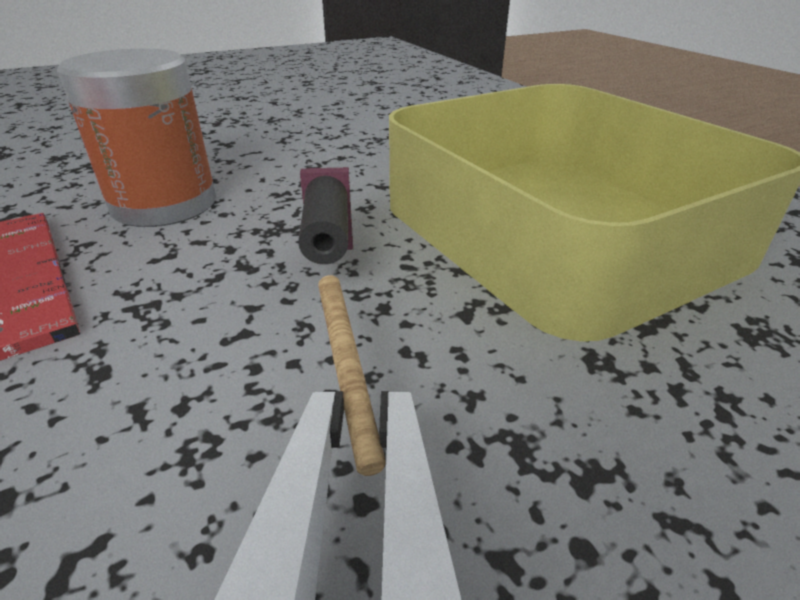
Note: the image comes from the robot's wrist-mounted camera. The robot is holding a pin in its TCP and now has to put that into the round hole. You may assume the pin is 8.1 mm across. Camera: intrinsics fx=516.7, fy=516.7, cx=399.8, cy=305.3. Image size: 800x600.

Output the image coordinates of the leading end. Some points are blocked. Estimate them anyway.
(328, 282)

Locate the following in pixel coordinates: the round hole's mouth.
(323, 243)

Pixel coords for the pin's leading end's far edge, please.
(328, 289)

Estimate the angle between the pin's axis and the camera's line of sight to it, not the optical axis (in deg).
40 degrees

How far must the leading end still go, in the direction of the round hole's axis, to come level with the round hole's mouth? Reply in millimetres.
30 mm

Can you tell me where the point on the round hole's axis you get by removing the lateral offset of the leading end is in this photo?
(320, 283)

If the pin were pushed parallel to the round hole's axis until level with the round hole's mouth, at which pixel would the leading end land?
(330, 243)

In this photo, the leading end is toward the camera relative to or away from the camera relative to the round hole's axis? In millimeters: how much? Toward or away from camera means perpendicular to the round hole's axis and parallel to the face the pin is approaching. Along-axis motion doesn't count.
0 mm

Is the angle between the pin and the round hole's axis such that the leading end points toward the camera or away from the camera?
toward

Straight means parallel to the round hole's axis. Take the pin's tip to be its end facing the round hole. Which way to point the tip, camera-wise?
Away from the camera.
